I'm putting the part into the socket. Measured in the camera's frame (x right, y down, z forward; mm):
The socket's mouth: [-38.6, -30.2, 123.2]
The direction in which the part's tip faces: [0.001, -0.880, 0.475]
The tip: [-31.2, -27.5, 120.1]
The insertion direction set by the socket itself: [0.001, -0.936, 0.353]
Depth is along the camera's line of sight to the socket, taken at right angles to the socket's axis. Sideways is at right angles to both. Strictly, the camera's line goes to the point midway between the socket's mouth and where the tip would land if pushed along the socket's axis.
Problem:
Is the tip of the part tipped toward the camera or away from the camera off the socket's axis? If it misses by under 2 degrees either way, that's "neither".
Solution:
Away

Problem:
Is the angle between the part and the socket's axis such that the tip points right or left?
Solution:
Right

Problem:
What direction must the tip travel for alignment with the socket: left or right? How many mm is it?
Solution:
Left, 6.4 mm

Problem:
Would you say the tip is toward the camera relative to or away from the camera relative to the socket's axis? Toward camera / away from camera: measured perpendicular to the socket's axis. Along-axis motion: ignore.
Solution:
Toward
